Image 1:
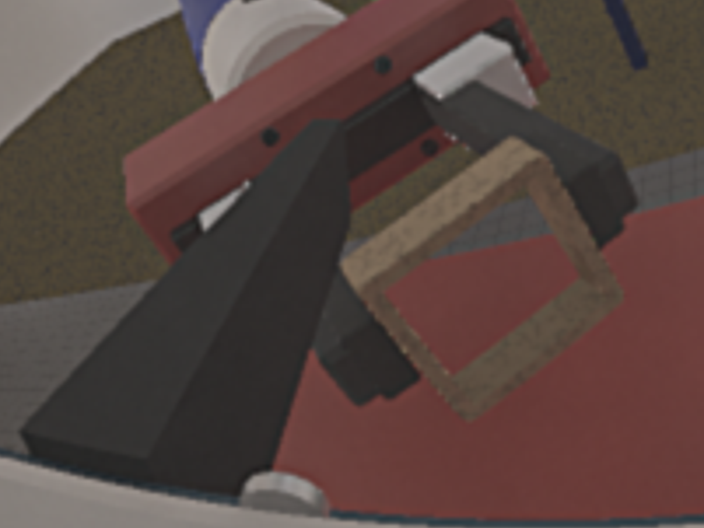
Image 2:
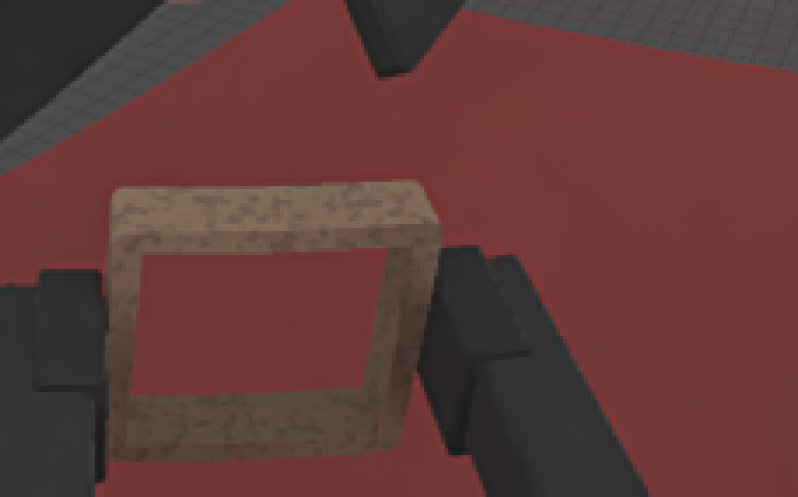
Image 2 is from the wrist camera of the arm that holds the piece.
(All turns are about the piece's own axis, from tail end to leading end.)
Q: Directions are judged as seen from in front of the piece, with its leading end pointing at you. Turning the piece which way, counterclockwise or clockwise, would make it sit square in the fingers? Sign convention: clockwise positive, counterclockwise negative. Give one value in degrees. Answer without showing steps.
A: 2
